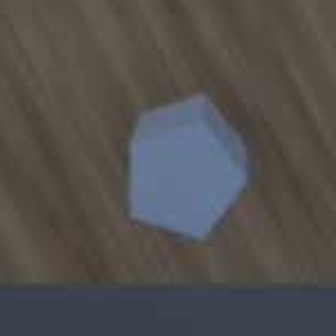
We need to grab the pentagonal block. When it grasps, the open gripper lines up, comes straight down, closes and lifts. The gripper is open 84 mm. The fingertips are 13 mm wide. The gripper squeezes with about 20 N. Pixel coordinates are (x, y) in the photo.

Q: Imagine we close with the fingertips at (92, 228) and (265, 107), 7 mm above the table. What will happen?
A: It's held firmly, and lifts cleanly.
